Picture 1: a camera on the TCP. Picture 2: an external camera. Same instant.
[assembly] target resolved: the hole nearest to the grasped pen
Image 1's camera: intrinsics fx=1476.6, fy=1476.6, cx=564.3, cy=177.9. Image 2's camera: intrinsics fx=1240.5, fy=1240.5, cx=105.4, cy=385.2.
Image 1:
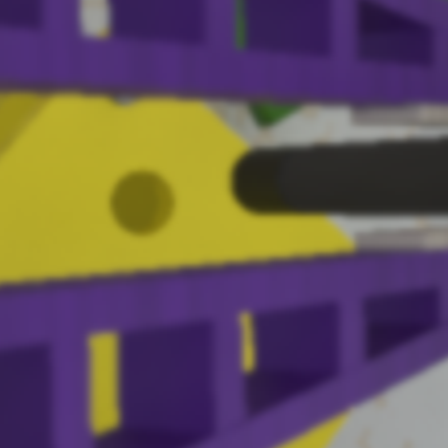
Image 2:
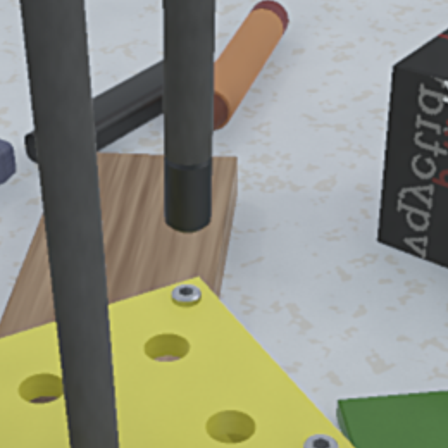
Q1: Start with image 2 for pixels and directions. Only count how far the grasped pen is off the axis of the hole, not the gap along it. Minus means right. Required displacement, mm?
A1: 4.5 mm
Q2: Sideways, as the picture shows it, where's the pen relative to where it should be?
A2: Too far right
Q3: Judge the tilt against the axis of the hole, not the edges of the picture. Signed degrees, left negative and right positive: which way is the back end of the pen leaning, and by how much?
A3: +2°
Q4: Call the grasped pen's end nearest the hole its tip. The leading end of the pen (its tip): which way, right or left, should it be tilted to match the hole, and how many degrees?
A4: Right, 2°
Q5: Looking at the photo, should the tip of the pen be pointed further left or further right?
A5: It should be pointed further right.
